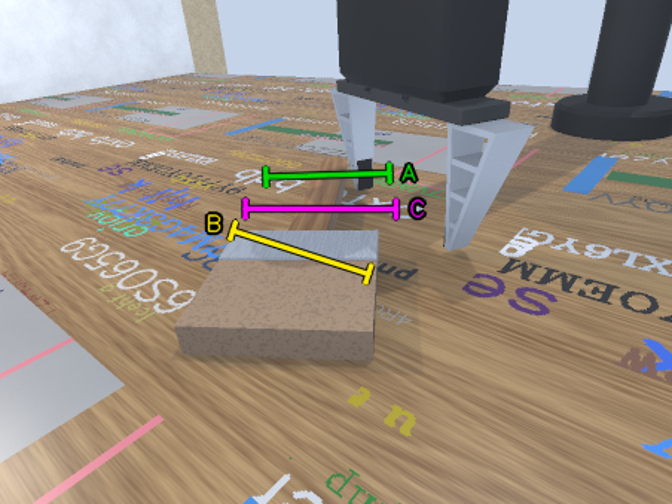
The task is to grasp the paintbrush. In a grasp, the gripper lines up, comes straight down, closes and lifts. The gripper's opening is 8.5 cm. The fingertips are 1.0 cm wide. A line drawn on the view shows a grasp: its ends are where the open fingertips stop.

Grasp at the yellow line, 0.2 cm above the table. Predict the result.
A finger hits the paintbrush on the way in.
